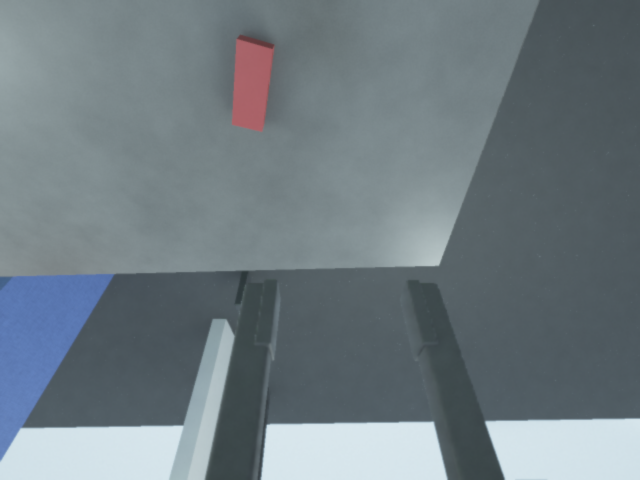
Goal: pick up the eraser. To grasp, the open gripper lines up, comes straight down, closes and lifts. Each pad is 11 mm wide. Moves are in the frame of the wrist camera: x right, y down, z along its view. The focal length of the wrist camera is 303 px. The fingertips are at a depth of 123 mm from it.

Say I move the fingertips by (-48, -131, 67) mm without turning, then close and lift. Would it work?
Yes.

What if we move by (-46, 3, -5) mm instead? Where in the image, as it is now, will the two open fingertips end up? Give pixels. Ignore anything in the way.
(160, 299) and (288, 300)

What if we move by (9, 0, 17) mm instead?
(303, 283) and (411, 283)

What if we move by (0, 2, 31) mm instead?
(287, 283) and (385, 284)

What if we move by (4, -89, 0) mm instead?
(290, 69) and (413, 70)

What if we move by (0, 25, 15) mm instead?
(283, 338) and (393, 338)

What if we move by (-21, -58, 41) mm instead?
(251, 169) and (343, 169)

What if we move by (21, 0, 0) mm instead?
(330, 289) and (453, 289)

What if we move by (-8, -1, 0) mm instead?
(259, 288) and (382, 288)
